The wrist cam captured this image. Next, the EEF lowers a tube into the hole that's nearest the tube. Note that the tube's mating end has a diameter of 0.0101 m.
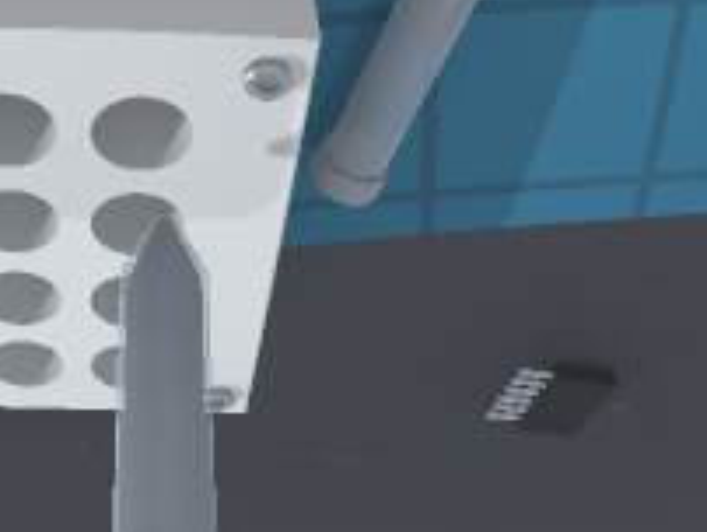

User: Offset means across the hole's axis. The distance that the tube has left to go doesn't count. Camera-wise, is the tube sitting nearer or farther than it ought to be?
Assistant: farther
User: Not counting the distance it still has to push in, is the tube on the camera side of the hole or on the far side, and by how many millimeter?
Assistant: On the far side, 4.6 mm.
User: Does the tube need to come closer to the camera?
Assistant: Yes.
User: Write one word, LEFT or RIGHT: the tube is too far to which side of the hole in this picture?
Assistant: RIGHT
